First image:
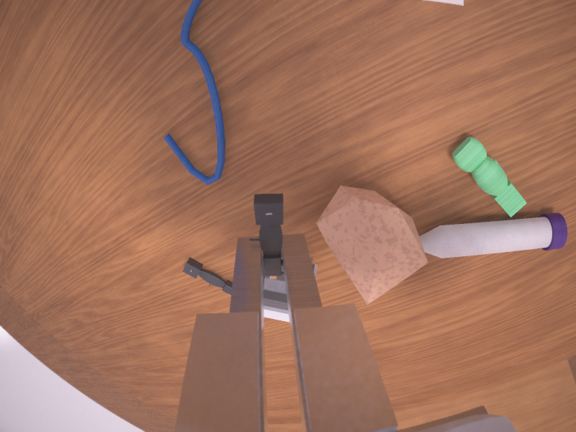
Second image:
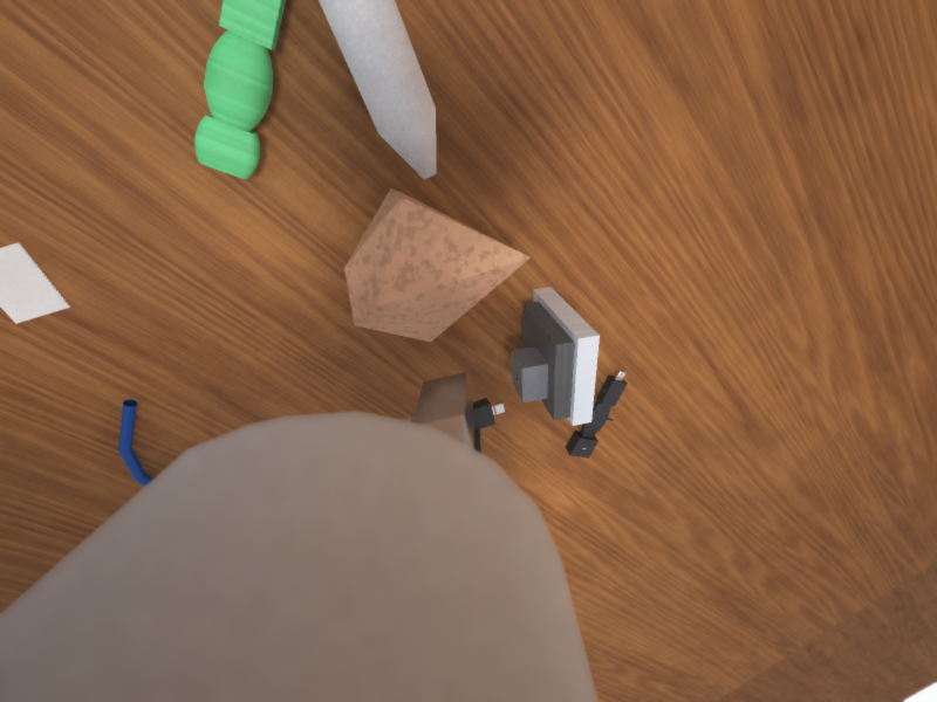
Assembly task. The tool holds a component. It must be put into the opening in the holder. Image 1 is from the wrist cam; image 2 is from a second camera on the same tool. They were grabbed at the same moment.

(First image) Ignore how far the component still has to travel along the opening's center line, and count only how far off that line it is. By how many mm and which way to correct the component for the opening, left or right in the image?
3 mm right
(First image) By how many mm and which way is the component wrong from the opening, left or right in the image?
3 mm left
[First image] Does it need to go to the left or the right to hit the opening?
right
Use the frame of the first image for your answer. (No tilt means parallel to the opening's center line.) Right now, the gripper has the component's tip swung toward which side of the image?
Right
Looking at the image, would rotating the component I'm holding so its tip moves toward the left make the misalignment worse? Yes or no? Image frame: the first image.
No
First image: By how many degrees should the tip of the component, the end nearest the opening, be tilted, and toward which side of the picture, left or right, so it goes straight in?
6° to the left
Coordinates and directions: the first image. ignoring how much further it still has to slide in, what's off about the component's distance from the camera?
it's too close
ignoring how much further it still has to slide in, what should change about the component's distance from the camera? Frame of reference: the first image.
make it farther
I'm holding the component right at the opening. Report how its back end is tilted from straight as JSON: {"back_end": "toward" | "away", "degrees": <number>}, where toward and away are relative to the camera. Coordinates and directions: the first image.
{"back_end": "toward", "degrees": 5}
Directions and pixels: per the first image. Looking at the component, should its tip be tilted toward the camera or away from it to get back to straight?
toward
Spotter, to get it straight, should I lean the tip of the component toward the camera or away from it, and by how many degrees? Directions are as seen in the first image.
Toward the camera, 5°
